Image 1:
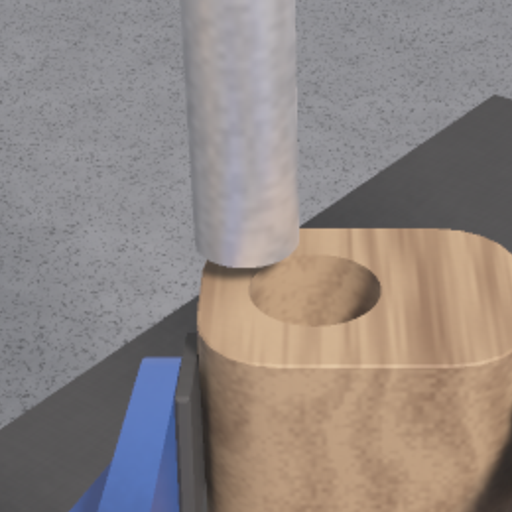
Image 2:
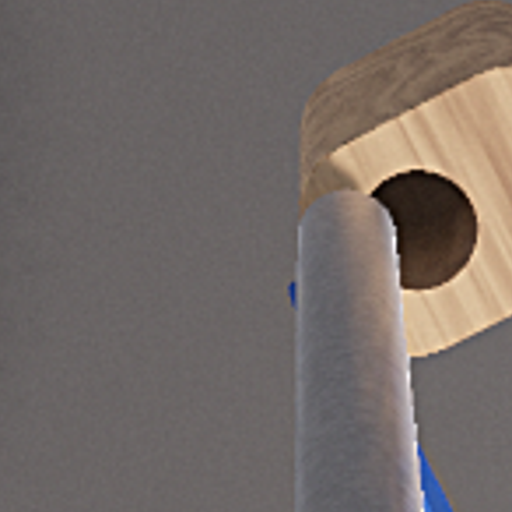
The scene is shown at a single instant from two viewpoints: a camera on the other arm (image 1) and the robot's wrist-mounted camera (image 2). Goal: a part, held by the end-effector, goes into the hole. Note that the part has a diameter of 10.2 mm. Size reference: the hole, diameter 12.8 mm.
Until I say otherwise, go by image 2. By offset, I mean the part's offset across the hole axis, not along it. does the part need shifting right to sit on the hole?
yes

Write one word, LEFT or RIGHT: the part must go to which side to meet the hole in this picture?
RIGHT
